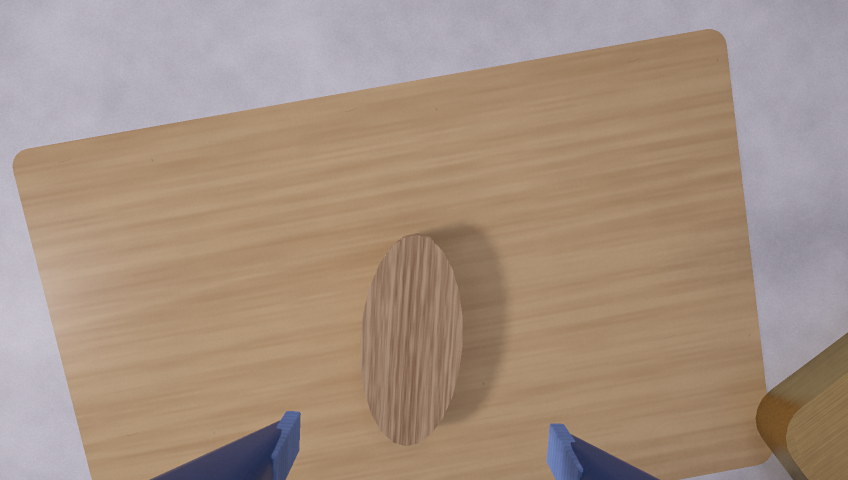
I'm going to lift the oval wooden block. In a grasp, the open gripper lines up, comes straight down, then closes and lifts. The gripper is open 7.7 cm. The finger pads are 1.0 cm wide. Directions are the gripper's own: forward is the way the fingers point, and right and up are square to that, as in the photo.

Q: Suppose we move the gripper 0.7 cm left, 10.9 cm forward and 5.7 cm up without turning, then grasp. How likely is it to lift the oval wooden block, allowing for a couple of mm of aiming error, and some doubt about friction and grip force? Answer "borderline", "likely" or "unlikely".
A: unlikely

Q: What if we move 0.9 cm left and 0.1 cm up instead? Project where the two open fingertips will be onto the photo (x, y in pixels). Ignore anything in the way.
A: [271, 426] and [519, 438]

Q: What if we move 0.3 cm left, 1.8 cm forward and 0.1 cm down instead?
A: [304, 406] and [522, 416]

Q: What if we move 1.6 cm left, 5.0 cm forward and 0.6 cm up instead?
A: [293, 353] and [475, 362]

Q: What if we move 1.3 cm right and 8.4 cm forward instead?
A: [369, 345] and [521, 353]

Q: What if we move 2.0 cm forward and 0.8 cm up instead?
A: [316, 380] and [532, 391]
